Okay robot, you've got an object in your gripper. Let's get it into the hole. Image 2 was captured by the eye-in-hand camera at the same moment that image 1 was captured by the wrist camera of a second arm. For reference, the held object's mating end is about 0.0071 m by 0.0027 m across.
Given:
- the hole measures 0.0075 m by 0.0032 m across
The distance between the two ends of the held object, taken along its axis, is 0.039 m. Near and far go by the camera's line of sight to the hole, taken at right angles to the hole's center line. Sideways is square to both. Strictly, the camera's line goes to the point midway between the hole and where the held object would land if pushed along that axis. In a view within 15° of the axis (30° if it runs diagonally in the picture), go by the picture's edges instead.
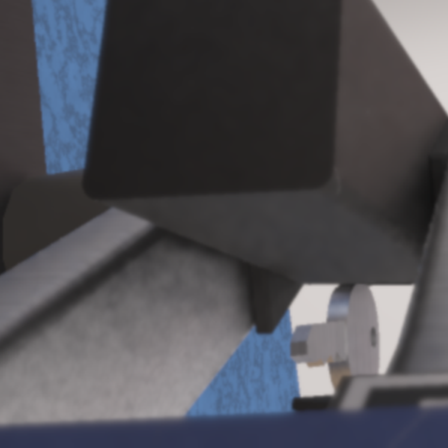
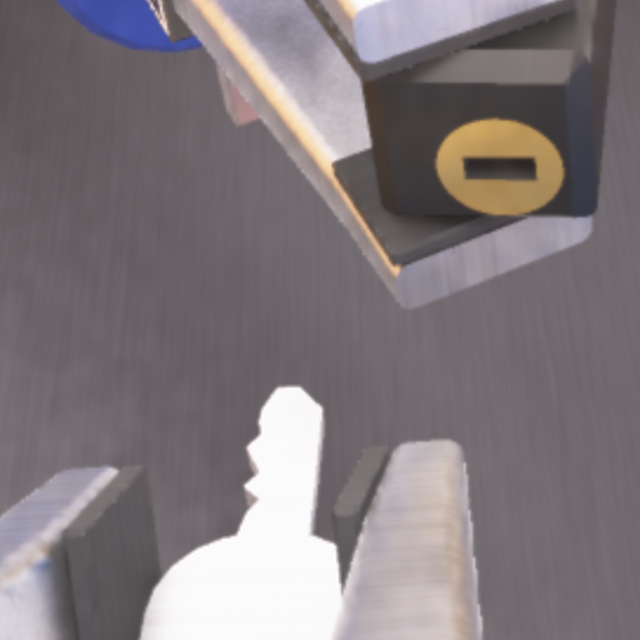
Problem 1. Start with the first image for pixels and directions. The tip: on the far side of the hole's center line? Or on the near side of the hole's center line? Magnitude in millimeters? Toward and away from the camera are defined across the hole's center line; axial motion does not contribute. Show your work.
The first image: tip at (298, 348), hole at (367, 189)
The second image: tip at (289, 397), hole at (500, 168)
Let g be the gap along the axis, d the offset away from the first image's camera, and s the offset downward in the first image
s ≈ 24.9 mm
In the first image it looks 7.8 mm out along the axis: 0.31 g - 0.92 d + 0.22 s = 7.8
In the second image it looks 26.2 mm out along the axis: 0.67 g + 0.59 d + 0.45 s = 26.2
Solving: g = 19.0 mm, d = 3.9 mm
Answer: 3.9 mm to the far side

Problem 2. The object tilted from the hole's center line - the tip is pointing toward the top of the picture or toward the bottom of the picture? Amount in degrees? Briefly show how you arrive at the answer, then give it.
Tip at (298, 348)
30 mm back along its center line: (355, 339)
If it were straight, that would be at (348, 359)
The difference has a component of 20.9 px toward the top of the picture
At about 5.86 px/mm, that's 20.9 / 5.86 = 3.6 mm
Its back end leans asin(3.6 / 30) = 7° that way, so its tip points toward the bottom of the picture
Answer: 7 degrees down

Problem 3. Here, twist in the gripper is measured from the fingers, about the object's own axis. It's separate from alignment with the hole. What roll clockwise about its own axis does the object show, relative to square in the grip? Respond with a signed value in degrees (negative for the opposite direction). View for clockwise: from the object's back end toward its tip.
+6
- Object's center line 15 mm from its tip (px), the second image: (275, 512)
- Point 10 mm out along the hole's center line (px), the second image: (489, 235)
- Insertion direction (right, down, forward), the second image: [0.05, -0.68, 0.74]
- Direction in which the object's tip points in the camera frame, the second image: [-0.06, -0.64, 0.77]
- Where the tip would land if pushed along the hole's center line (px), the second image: (323, 267)
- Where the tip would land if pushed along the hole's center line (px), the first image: (258, 340)
